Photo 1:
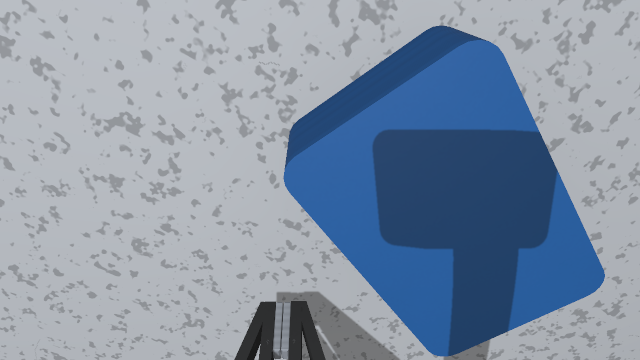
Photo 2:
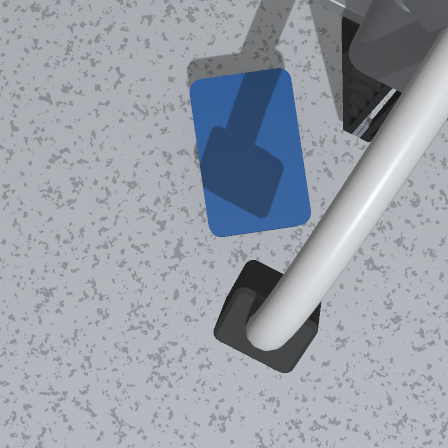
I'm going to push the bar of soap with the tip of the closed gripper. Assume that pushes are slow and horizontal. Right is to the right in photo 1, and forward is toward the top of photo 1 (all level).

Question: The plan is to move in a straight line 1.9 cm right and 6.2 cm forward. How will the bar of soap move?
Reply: It slides, and turns clockwise by about 30° (seen from above).
